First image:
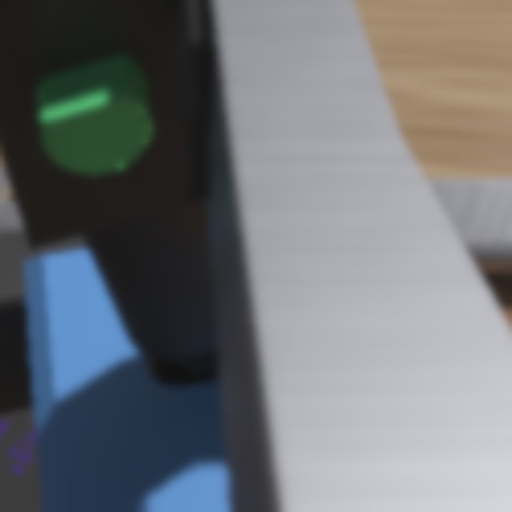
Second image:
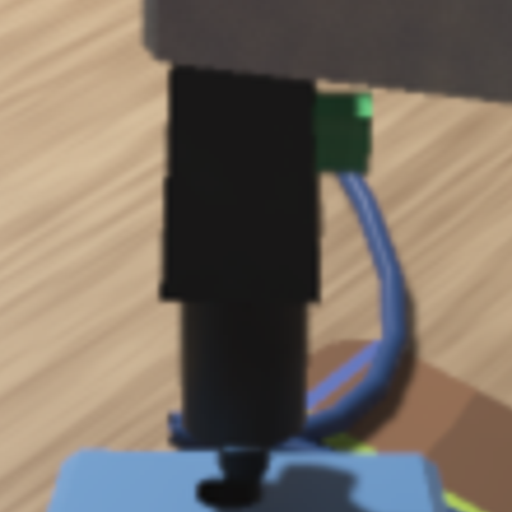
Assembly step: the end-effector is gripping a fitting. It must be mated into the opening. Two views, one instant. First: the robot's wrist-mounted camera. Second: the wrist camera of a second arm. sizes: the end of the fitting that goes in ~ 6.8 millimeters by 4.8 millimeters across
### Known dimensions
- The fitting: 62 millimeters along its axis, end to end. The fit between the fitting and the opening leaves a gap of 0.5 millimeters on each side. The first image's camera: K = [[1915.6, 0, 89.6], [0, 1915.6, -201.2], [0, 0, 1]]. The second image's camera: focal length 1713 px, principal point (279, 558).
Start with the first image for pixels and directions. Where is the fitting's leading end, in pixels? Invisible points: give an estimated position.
(216, 348)
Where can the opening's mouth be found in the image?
(195, 356)
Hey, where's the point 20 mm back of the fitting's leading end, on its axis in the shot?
(139, 162)
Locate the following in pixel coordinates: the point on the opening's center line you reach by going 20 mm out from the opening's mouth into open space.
(165, 162)
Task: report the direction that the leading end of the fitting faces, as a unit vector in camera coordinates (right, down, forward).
[0.32, 0.82, 0.47]
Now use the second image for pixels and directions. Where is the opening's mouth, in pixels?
(228, 492)
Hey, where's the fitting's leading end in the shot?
(244, 466)
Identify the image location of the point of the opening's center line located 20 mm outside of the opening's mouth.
(229, 272)
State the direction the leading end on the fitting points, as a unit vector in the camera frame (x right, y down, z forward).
[-0.01, 0.82, 0.57]
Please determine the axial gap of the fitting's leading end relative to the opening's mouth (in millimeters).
1.8
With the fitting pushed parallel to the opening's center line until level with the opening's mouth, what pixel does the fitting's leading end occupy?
(244, 485)
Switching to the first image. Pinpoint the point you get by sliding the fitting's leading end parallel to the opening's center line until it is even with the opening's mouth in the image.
(219, 365)
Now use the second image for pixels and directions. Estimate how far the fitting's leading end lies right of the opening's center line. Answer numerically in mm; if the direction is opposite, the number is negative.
1.4
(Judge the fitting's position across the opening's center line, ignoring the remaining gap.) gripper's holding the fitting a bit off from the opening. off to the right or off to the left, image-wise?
to the right
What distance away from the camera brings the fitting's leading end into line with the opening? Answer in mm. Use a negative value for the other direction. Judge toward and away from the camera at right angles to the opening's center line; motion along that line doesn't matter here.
-1.7
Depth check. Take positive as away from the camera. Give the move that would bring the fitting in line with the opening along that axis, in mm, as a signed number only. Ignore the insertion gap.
-1.7
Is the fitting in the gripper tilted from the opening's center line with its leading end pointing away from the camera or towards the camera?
away
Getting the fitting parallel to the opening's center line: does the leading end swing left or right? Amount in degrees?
0 degrees
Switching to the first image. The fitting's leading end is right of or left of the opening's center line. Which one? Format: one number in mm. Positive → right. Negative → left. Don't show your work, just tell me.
1.8
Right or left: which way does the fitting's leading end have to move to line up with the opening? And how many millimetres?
1.8 mm left
